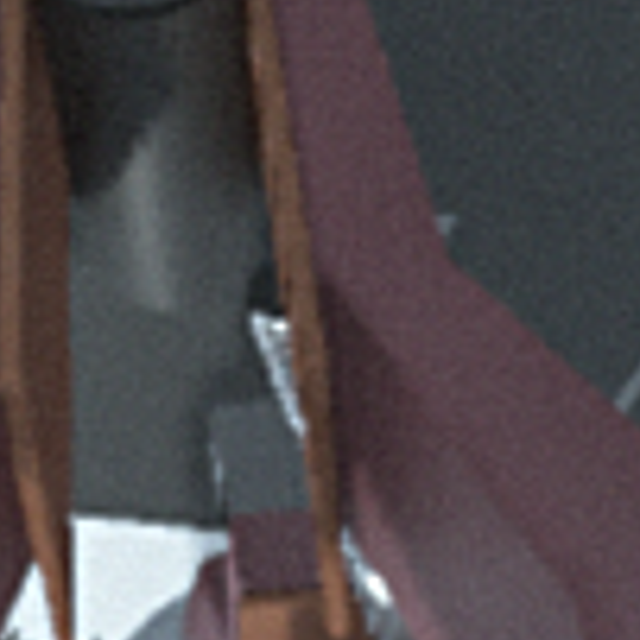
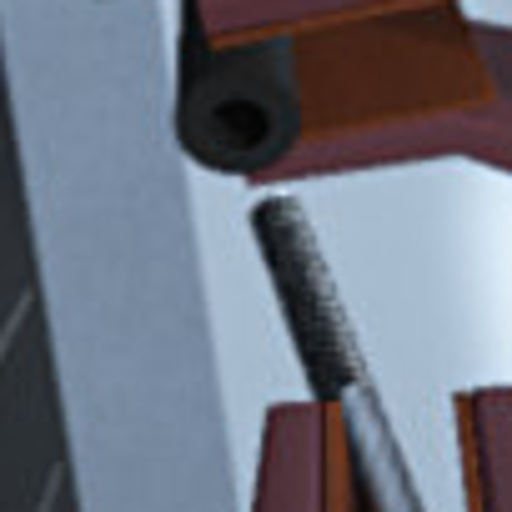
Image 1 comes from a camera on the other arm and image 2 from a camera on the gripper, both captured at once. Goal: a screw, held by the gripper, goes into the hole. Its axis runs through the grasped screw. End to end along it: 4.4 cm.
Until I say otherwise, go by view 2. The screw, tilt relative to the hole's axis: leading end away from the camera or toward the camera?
Toward
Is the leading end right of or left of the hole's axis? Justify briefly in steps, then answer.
Leading end at [274, 210], hole at [238, 125]
Gap along the axis ≈ 5.9 mm
Pushed straight in, it lands at [271, 173]
Its miss has a component of 30.9 px right
Scale that way ≈ 9.23 px/mm
Offset = 30.9 / 9.23 = 3.3 mm
Final answer: Right
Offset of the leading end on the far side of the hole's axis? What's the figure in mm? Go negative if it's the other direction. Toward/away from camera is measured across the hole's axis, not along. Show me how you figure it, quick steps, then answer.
View 2: leading end at [274, 210], hole at [238, 125]
View 1: leading end at [283, 288], hole at [171, 212]
Let g be the gap along the axis, d the offset away from view 2's camera, and s the offset to the right in view 2
s ≈ 3.3 mm
In view 2 it looks 9.0 mm out along the axis: 0.61 g + 0.79 d - 0.02 s = 9.0
In view 1 it looks 7.1 mm across the axis (right is positive): 1.0 d + 0.1 s = 7.1
Solving: g = 6.1 mm, d = 6.8 mm
Final answer: 6.8
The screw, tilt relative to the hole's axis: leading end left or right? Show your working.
Leading end at [274, 210]
30 mm back along its center line: [374, 473]
If it were straight, that would be at [290, 450]
The difference has a component of 84.7 px right
At about 11.57 px/mm, that's 84.7 / 11.57 = 7.3 mm
Its back end leans asin(7.3 / 30) = 14° that way, so its leading end points left
Final answer: Left
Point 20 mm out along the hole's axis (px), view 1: [196, 380]
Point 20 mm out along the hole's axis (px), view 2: [242, 258]
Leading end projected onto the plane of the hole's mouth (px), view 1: [278, 236]
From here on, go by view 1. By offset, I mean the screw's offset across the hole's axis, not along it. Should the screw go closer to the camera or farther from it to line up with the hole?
Farther
